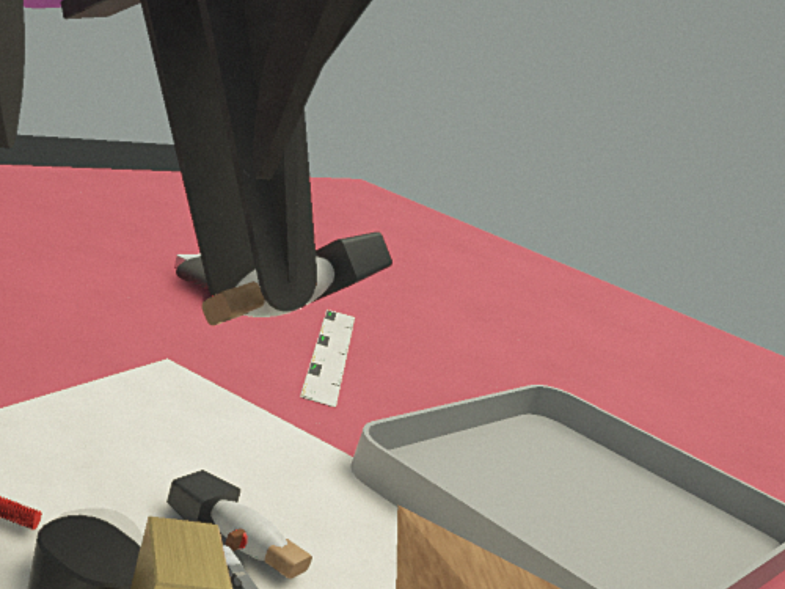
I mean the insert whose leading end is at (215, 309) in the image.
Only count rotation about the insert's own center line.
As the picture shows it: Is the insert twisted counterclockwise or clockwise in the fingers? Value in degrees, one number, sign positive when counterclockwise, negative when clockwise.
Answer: 16.7
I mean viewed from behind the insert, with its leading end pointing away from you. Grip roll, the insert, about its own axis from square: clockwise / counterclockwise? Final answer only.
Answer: Clockwise
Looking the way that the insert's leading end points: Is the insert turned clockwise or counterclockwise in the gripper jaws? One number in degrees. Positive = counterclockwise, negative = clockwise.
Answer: -16.7
